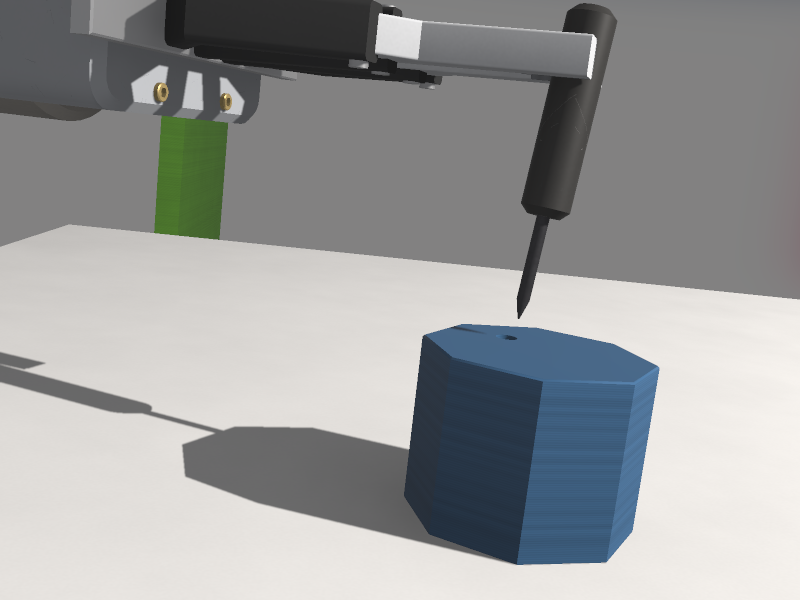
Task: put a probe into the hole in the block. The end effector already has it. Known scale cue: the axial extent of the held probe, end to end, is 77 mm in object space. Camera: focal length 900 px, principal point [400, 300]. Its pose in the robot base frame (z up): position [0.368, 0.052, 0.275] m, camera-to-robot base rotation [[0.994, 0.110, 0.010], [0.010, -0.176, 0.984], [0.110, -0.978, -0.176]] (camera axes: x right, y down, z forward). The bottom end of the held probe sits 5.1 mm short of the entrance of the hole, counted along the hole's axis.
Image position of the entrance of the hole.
[506, 337]

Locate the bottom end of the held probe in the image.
[518, 318]

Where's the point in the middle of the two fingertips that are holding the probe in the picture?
[597, 62]

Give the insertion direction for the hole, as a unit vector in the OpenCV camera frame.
[-0.11, 0.98, 0.18]

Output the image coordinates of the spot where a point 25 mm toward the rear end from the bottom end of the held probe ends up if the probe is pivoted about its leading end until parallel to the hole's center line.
[532, 218]

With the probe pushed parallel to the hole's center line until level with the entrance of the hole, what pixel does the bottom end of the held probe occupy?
[515, 338]

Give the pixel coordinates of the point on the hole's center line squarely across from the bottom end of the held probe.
[509, 317]

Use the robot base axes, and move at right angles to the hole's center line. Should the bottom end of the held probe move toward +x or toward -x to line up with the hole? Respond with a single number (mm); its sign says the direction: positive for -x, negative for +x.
2

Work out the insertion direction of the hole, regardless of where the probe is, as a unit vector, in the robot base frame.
[0.00, 0.00, -1.00]

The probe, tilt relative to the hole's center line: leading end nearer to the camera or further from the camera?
nearer

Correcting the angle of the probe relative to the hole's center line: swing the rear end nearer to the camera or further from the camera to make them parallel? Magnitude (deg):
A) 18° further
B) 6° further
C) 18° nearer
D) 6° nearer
D

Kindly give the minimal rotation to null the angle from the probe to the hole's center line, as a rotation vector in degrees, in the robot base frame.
[5, -7, 0]

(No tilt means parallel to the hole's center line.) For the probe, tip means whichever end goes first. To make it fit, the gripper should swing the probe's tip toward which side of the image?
Right

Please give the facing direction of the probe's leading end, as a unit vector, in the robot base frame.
[-0.12, -0.09, -0.99]
